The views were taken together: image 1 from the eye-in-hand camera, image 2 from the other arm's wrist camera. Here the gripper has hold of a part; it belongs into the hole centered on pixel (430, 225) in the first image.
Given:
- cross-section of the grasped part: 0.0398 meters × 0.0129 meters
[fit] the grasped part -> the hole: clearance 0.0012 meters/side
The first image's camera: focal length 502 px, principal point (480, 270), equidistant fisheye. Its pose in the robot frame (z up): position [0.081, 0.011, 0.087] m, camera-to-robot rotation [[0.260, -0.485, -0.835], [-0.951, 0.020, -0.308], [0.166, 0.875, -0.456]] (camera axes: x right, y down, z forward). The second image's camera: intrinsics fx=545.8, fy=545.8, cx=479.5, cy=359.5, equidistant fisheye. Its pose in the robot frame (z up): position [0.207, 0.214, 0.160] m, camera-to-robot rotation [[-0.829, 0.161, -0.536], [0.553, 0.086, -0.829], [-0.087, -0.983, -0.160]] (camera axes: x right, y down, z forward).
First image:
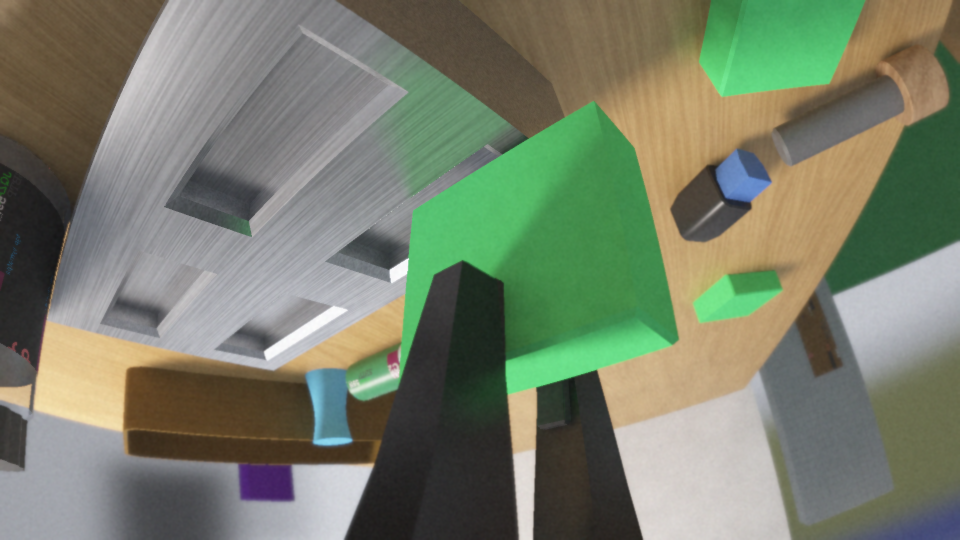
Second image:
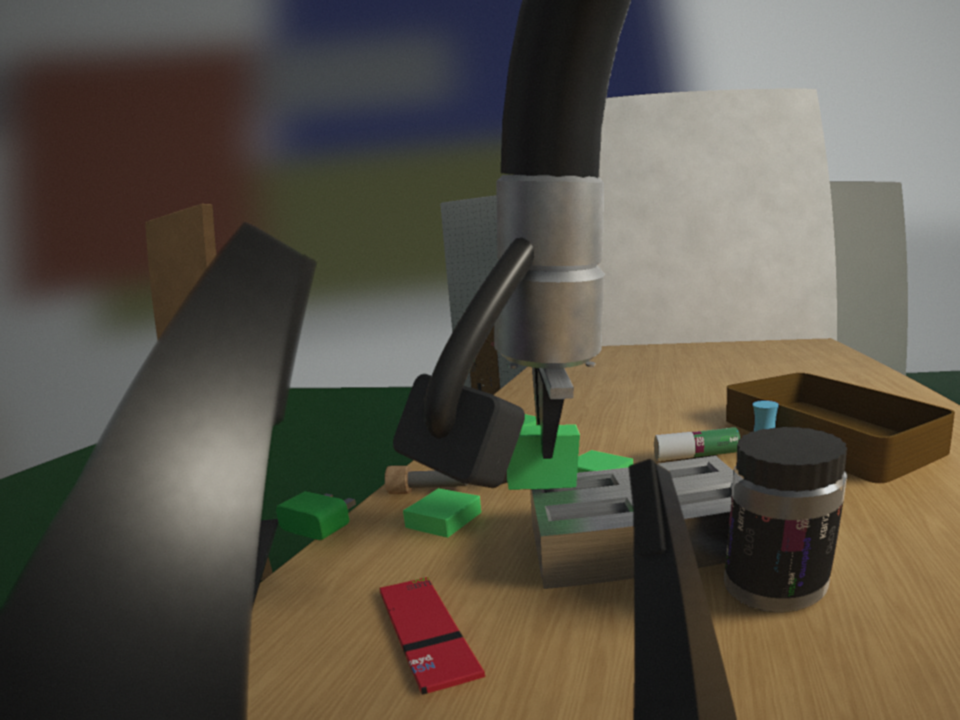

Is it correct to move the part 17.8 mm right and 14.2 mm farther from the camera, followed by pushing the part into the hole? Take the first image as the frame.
Not yet. That move goes the wrong way. Tilt the part's back end 9.0° right and 5.3° farther from the camera, pivoting on its leading end. Move the part 17.8 mm left and 14.2 mm farther from the camera. Then push it straight in.
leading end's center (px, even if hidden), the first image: (517, 176)
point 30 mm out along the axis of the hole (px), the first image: (451, 369)
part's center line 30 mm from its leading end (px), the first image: (525, 333)
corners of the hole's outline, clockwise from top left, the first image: (337, 260), (485, 155), (536, 188), (390, 277)
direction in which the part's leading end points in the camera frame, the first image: [0.00, -0.85, 0.53]
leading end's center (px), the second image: (541, 483)
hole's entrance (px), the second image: (578, 483)
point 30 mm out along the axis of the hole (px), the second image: (576, 435)
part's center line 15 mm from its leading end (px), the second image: (542, 462)
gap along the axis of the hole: 2.5 mm
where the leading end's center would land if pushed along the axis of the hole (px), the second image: (541, 487)
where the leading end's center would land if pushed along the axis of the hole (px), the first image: (514, 165)
